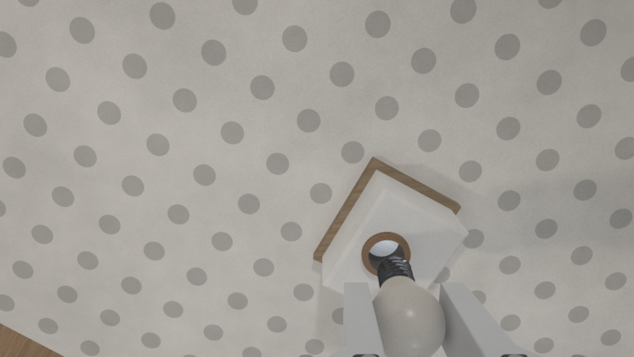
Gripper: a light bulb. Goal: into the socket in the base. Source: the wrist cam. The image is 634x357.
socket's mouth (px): (386, 256)
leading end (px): (393, 268)
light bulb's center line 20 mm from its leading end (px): (401, 302)
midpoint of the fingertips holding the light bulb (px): (402, 309)
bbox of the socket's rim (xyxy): [368, 240, 404, 272]
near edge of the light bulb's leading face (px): (389, 255)
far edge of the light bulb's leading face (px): (397, 281)
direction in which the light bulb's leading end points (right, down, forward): [0.03, -0.42, 0.91]
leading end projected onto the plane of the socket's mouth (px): (389, 254)
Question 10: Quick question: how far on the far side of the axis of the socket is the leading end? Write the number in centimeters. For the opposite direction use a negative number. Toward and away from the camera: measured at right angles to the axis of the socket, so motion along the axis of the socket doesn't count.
-0.04
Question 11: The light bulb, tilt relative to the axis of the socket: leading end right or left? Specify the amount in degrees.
2.4 degrees right
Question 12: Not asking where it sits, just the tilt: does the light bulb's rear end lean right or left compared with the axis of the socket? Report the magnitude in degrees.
2.4 degrees left
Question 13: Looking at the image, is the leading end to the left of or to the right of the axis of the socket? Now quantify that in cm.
0.14 cm right
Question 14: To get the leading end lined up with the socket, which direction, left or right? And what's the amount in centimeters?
0.14 cm left
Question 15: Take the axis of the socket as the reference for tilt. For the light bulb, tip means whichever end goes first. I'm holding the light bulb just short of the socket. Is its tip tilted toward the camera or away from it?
Toward the camera.
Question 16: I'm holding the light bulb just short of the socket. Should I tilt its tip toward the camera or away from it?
Away from the camera.
